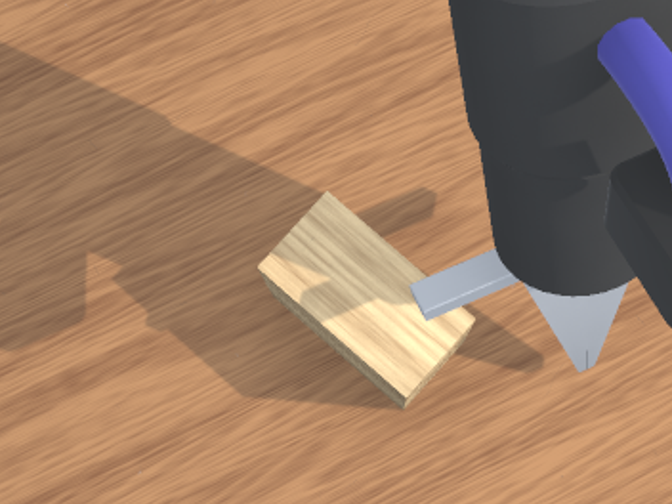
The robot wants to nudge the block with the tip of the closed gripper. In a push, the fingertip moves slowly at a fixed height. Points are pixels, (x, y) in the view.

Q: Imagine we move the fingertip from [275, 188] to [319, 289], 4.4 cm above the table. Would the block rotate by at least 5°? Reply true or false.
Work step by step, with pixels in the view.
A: In the view, it goes mostly down.
The center of mass is at [367, 306]. Projected to the push's height, it's at [366, 299].
The push's line passes left of the center of mass.
Pushing down, left of the center of mass, turns it counterclockwise.
Answer: true
